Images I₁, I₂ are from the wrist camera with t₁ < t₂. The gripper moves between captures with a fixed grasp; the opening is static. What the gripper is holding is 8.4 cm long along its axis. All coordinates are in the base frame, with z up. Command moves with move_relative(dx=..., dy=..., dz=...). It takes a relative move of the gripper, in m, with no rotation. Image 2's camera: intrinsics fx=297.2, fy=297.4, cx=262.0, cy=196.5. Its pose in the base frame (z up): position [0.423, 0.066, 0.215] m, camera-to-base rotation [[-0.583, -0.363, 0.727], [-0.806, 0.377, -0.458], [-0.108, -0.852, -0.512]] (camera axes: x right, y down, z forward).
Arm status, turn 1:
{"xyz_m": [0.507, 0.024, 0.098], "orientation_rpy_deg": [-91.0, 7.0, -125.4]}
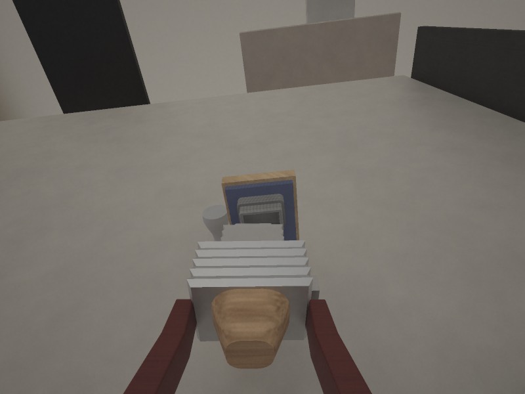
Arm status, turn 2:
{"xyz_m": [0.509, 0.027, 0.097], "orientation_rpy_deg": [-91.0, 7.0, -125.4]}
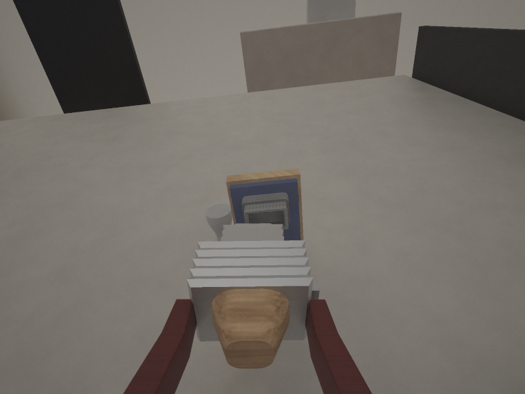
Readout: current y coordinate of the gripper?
0.027
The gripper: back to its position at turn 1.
move_relative(dx=-0.002, dy=-0.003, dz=0.001)
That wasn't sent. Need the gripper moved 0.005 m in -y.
move_relative(dx=0.000, dy=-0.005, dz=0.000)
